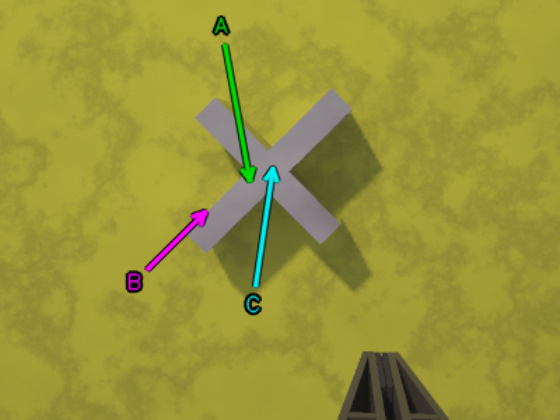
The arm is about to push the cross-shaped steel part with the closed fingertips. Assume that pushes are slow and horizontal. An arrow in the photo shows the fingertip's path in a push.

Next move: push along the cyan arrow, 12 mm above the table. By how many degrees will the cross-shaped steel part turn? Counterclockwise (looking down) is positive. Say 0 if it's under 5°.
0
